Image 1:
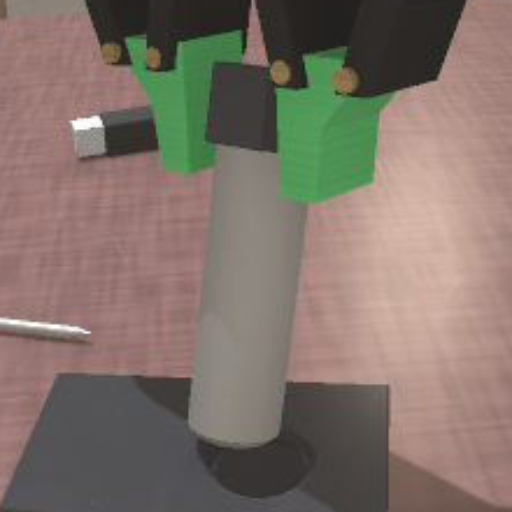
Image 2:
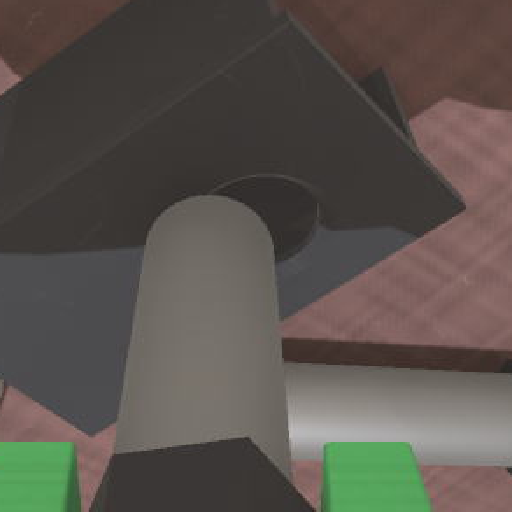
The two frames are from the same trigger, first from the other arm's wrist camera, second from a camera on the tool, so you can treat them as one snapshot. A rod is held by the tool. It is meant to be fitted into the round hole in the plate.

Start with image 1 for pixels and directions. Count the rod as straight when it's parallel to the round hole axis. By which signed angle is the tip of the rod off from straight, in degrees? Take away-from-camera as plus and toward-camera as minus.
-17.8°
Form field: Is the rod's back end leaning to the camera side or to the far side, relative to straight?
The back end leans 17.8° to the far side.
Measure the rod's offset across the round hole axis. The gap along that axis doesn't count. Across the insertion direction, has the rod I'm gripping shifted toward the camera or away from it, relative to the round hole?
It has shifted away from the camera.
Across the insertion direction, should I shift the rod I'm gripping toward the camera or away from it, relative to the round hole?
I should shift it toward the camera.
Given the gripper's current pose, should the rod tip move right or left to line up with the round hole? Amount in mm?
Right, 5.8 mm
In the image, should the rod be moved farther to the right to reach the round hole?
Yes
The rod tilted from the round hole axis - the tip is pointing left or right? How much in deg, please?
Left, 9.0°
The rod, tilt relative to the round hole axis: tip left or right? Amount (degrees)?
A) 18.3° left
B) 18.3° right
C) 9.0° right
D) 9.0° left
D
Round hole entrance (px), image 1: (260, 460)
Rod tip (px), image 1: (232, 434)
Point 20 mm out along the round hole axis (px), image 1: (257, 388)
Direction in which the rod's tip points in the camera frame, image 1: [-0.11, 0.96, 0.27]
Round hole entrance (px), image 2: (258, 231)
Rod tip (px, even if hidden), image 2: (209, 248)
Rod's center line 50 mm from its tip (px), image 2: (202, 451)
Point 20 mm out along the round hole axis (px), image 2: (277, 328)
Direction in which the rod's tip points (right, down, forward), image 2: [0.00, -0.24, 0.97]
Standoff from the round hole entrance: 3.0 mm
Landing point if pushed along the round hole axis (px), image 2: (207, 235)
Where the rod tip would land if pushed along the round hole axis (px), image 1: (233, 444)
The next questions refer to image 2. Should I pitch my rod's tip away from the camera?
No.
